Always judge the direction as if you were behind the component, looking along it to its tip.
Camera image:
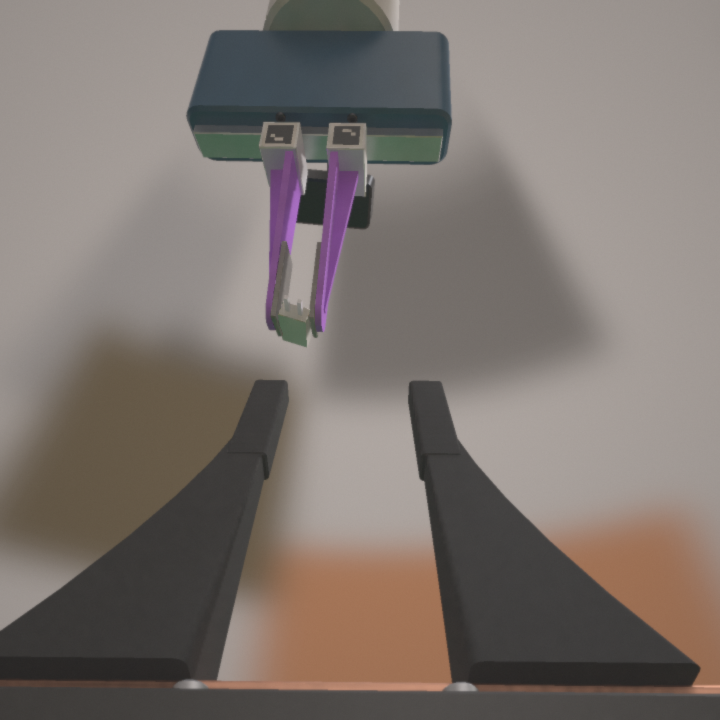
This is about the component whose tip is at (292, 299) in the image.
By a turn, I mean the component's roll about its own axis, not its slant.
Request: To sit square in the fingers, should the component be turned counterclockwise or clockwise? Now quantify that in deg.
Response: Clockwise, 13.4°
